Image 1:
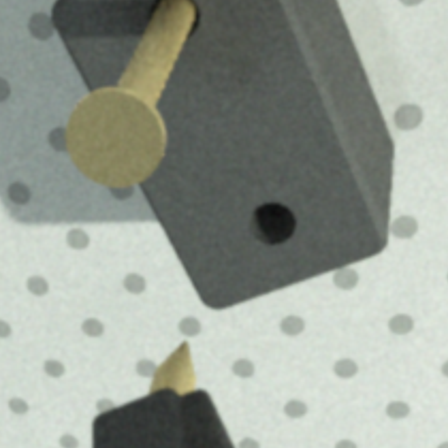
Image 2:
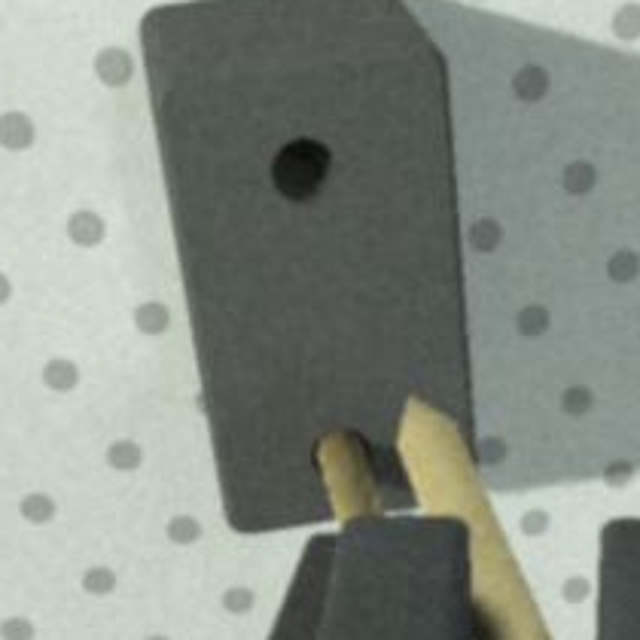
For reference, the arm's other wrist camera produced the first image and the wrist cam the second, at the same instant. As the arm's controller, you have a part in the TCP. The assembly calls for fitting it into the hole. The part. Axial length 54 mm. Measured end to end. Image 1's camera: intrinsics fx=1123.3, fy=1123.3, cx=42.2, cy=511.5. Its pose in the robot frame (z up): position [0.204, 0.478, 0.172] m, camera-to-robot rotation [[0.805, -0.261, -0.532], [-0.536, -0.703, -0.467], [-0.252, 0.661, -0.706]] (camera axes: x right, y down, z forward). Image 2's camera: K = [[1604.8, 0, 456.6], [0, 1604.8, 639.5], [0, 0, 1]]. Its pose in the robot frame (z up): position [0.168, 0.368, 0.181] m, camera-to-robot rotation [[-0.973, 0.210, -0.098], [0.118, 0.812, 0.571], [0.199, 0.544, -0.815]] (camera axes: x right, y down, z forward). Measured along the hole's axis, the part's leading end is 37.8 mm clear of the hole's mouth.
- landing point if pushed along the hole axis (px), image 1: (230, 188)
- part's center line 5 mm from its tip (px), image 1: (177, 368)
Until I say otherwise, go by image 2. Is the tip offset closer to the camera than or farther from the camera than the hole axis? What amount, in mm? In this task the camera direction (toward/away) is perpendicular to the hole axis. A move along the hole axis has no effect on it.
farther, 7.6 mm
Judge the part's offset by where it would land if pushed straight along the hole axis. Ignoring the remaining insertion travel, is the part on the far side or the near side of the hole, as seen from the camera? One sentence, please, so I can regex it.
It is on the far side.
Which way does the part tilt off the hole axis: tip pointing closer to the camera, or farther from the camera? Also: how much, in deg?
0°
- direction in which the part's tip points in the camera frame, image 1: [0.25, -0.66, 0.71]
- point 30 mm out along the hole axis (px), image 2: (350, 286)
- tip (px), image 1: (185, 343)
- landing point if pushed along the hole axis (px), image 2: (344, 238)
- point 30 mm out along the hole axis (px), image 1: (245, 345)
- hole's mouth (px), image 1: (272, 223)
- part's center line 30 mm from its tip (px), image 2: (495, 601)
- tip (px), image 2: (412, 401)
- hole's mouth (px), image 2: (304, 171)
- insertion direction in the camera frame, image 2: [-0.20, -0.54, 0.82]
